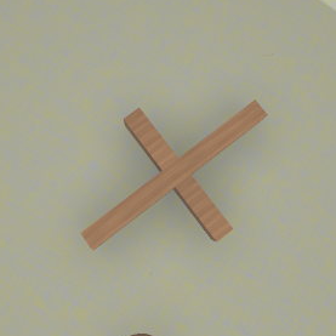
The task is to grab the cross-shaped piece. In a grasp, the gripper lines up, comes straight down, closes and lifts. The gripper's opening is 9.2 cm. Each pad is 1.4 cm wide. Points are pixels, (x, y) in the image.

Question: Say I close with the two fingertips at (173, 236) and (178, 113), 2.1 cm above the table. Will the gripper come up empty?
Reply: No
